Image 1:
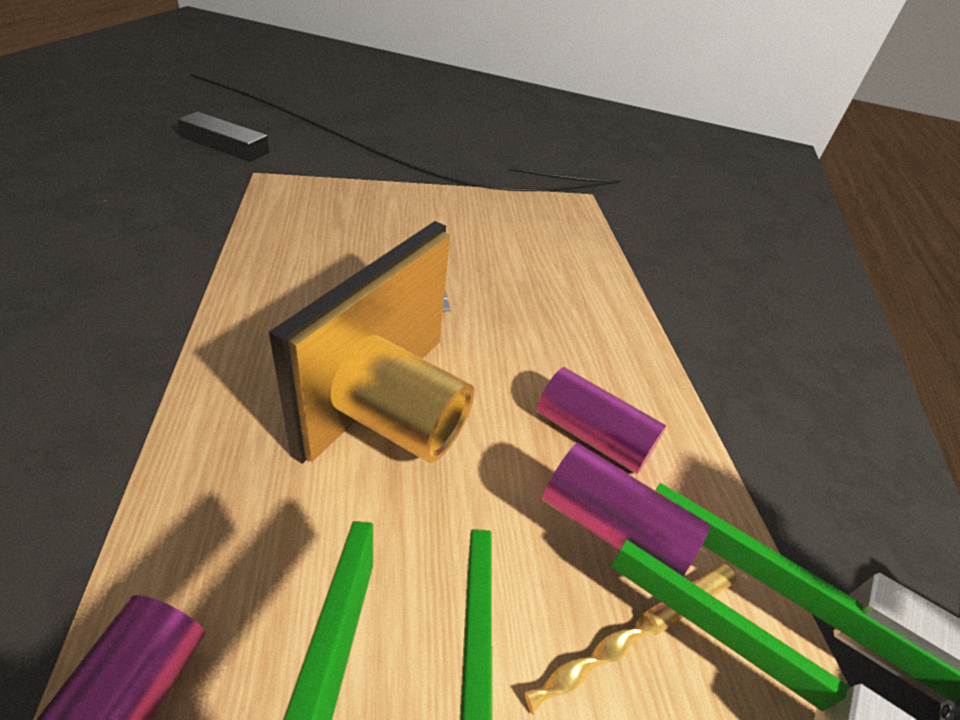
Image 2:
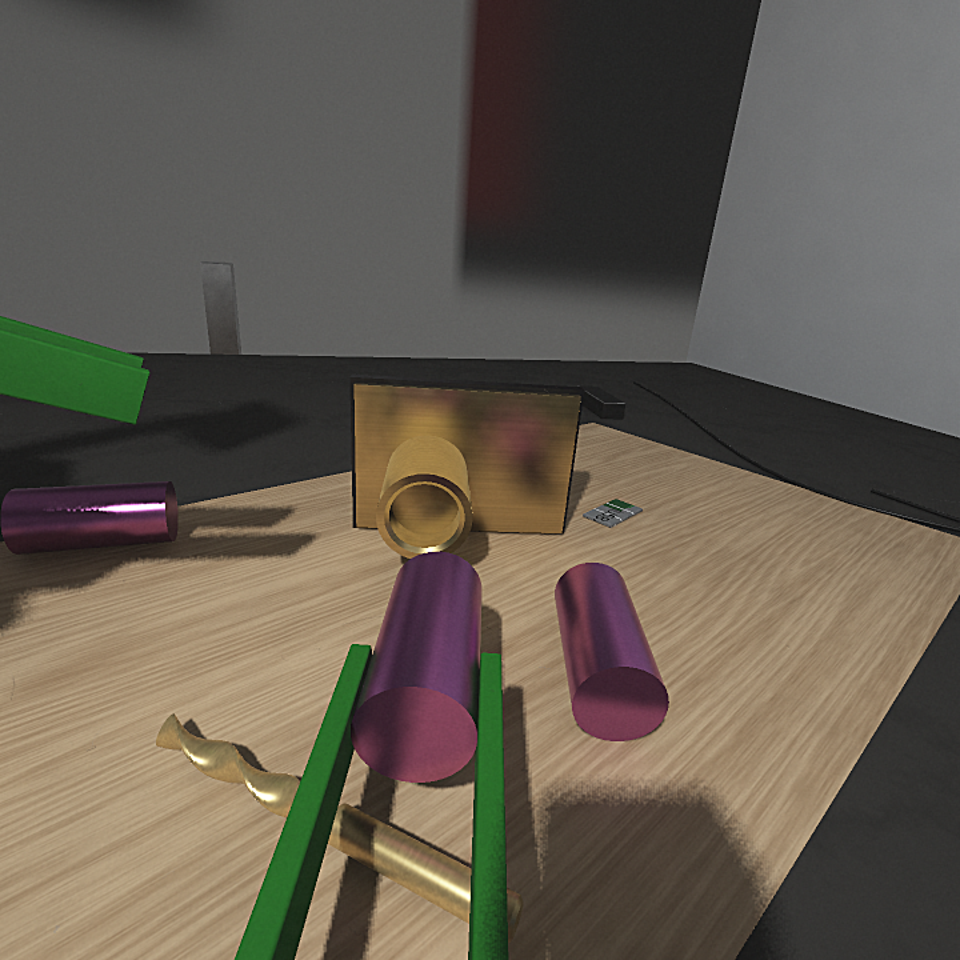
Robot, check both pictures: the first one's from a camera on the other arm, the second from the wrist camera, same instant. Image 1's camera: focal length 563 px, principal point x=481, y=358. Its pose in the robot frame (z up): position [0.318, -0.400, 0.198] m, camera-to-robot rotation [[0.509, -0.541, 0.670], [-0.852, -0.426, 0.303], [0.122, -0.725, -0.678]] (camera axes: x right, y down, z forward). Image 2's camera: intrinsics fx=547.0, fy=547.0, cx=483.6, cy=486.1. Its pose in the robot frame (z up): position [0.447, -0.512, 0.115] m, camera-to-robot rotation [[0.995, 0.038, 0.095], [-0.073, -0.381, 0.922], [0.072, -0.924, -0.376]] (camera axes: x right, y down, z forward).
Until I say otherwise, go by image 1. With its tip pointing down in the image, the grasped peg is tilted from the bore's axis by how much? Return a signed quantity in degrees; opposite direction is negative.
-4
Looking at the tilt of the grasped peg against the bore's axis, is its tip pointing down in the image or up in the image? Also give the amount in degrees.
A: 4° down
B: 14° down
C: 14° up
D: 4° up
D
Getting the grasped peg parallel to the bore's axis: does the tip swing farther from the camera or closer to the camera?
Closer
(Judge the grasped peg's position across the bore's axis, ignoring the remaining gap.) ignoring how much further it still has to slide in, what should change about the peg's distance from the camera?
make it closer
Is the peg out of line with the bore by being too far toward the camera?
No
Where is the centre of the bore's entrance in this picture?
x=451, y=423
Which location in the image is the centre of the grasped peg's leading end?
x=560, y=471
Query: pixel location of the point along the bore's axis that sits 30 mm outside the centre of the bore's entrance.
x=518, y=460
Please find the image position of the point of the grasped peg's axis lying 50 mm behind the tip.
x=686, y=552
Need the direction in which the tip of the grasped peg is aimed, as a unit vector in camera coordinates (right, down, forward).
[-0.80, -0.47, 0.36]
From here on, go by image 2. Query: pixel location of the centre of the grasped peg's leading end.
x=438, y=590
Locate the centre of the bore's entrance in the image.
x=424, y=518
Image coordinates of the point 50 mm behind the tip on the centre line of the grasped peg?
x=415, y=729
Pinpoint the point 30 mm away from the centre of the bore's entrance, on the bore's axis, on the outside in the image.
x=421, y=561
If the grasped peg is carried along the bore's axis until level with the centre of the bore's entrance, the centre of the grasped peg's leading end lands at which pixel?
x=438, y=519
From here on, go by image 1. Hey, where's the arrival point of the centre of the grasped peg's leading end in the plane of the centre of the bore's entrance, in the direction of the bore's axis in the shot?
x=458, y=416
